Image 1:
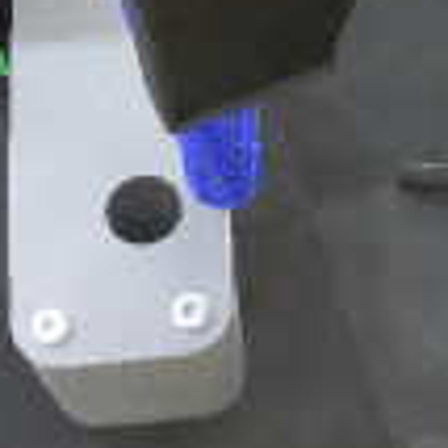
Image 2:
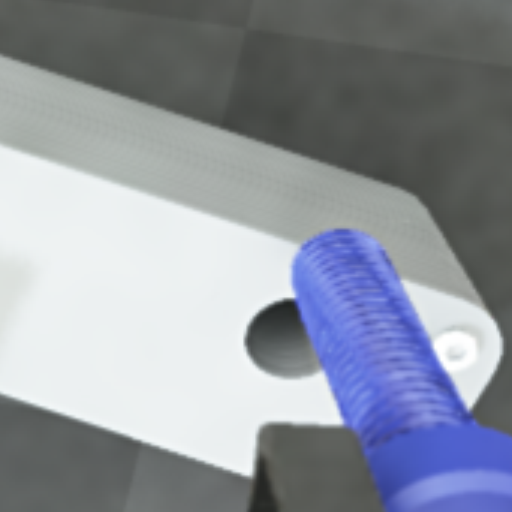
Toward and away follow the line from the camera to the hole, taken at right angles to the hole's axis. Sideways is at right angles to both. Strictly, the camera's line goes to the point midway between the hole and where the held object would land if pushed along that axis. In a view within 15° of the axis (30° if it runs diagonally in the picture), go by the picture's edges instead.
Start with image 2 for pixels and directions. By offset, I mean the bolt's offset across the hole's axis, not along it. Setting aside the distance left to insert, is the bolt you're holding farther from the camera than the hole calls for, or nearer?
Nearer
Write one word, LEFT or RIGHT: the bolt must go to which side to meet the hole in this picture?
LEFT
